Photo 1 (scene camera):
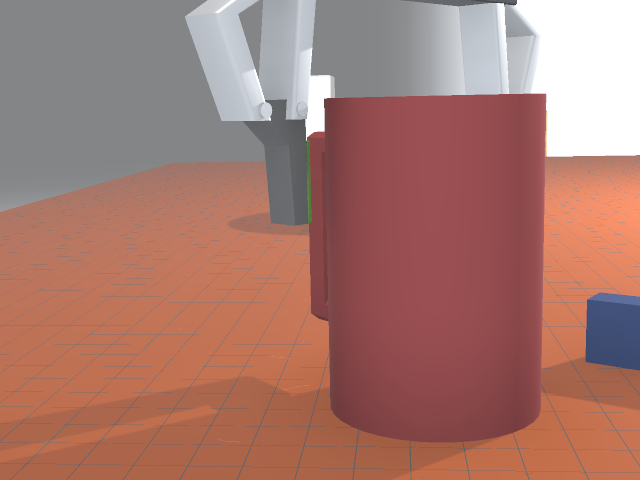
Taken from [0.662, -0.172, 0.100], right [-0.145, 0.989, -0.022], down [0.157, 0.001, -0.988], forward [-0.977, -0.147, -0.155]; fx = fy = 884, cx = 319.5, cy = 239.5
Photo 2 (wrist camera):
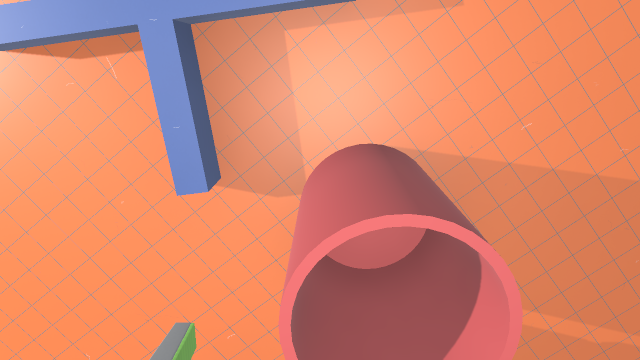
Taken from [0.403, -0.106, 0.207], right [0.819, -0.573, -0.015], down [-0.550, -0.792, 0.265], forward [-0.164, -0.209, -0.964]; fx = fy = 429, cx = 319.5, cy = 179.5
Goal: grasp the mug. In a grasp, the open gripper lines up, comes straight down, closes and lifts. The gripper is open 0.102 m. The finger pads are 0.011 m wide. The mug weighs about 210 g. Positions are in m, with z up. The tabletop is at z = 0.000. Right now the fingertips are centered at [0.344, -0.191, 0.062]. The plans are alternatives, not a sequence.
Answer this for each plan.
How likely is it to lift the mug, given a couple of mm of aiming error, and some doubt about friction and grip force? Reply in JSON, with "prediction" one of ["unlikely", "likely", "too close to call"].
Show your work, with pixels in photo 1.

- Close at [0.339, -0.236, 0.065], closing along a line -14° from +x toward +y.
Open fingertips: [211, 214] and [328, 184]
Their height above the table: 0.065 m
Way in: clear.
Between the pads: nothing. They close 0.005 m to the side of it.
Answer: {"prediction": "unlikely"}

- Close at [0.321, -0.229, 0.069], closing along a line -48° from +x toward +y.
Open fingertips: [185, 191] and [405, 173]
Their height above the table: 0.069 m
Way in: clear.
Between the pads: nothing. They close 0.009 m to the side of it.
Answer: {"prediction": "unlikely"}
